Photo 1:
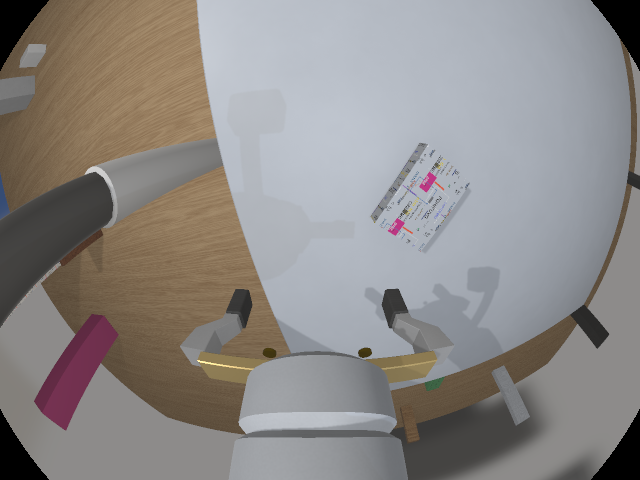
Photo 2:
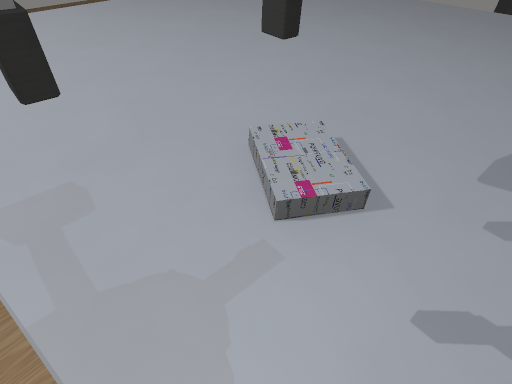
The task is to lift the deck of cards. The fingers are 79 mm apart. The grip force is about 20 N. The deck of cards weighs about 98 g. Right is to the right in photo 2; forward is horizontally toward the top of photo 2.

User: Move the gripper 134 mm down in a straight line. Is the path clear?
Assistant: No
